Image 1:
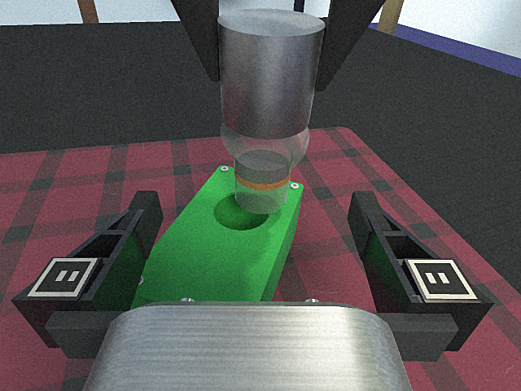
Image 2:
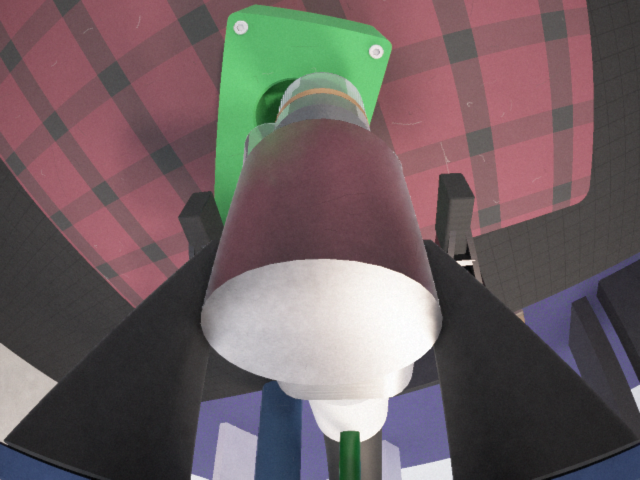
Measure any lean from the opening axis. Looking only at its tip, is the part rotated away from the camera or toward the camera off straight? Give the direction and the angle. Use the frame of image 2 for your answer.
Toward the camera, 3.3°
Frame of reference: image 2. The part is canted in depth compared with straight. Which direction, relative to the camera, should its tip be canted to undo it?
Away from the camera
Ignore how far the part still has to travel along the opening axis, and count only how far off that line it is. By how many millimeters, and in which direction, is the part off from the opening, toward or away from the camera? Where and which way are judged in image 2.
7.2 mm toward the camera
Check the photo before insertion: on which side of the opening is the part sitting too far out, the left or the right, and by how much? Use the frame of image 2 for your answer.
The right, 10.0 mm
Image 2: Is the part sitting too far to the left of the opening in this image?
No
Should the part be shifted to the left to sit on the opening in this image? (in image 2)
Yes
